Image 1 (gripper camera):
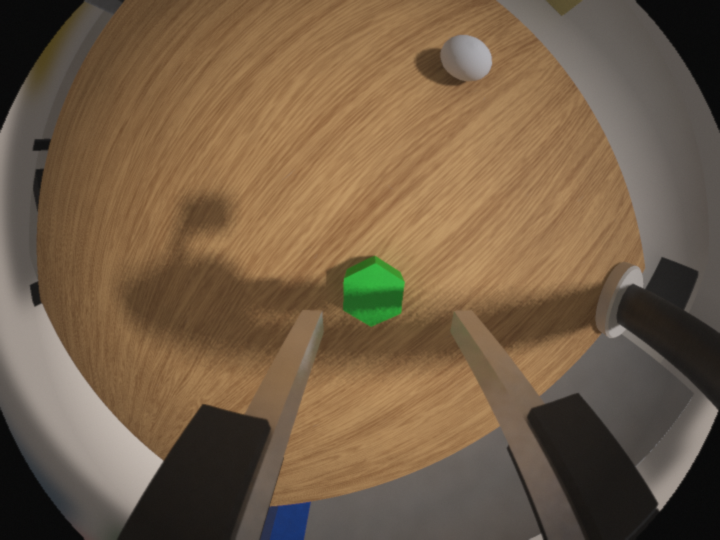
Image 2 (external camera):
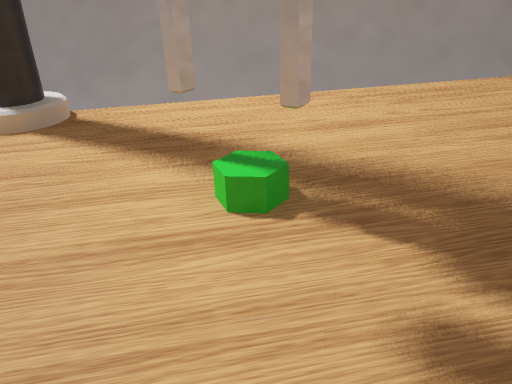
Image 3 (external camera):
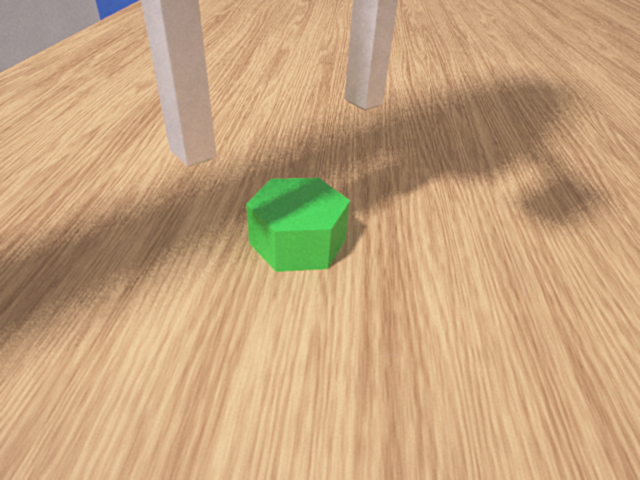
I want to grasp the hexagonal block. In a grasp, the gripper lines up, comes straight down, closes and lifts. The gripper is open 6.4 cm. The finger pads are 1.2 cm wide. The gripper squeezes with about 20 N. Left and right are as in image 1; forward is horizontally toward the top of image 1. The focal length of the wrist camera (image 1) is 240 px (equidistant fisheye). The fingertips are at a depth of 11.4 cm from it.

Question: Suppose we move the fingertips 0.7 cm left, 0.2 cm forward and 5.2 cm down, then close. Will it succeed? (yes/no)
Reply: yes
